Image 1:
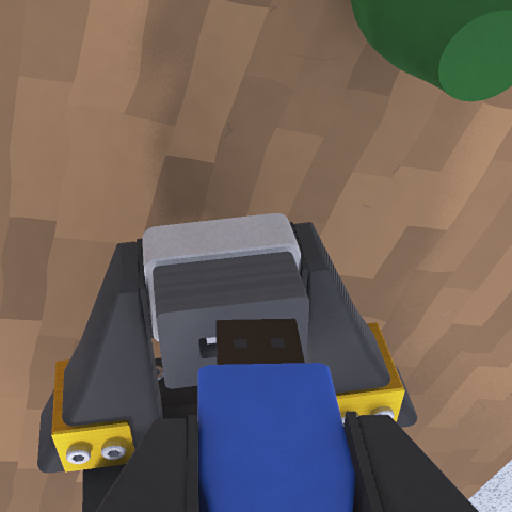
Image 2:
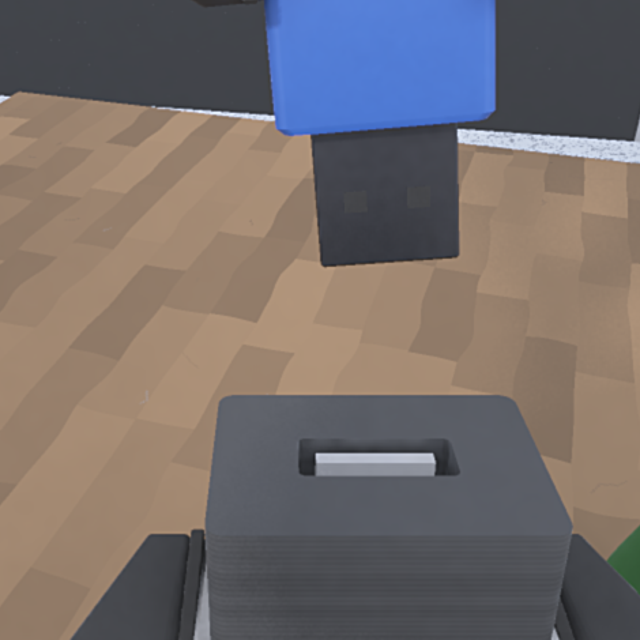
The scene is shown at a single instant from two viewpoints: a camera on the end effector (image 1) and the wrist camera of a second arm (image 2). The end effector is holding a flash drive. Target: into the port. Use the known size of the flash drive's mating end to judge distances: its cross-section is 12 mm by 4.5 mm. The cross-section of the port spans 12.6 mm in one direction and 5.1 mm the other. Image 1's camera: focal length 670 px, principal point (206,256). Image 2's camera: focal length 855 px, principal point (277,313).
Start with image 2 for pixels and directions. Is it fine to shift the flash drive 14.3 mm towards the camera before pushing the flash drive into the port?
Not yet. Swing the flash drive's tail end 5.8° right and 3.4° towards the camera, pivoting on its tip. Roll it 2.9° counterclockwise, as seen from its tail end. Then make that move, and push it straight in.

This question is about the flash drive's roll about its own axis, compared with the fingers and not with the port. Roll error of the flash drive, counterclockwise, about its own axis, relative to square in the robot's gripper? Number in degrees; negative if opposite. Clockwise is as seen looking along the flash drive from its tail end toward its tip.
0.0

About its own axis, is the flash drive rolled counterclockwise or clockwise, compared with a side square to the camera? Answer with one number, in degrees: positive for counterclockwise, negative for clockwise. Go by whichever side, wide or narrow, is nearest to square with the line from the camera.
2.9
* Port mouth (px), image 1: (234,344)
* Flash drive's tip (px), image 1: (255,329)
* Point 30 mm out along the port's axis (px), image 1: (265,493)
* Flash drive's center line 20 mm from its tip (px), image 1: (267,431)
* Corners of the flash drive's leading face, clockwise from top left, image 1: (215,318), (296,317), (294,340), (215,342)
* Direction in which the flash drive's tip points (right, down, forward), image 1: [-0.02, -0.55, 0.84]
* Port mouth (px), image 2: (376,456)
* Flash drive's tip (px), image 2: (388,255)
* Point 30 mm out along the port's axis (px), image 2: (400,73)
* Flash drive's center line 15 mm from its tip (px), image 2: (380,82)
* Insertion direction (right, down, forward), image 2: [0.00, 0.90, 0.44]
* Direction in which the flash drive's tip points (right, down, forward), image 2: [0.09, 0.92, 0.37]
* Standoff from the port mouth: 11.6 mm
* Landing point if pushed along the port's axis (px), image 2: (381,368)
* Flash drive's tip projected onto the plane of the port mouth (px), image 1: (243,281)

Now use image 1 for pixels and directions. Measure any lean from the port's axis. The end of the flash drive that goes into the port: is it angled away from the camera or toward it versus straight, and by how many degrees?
Away from the camera, 4.9°

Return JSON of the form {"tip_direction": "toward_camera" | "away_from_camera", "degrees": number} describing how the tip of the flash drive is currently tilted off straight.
{"tip_direction": "away_from_camera", "degrees": 4.9}
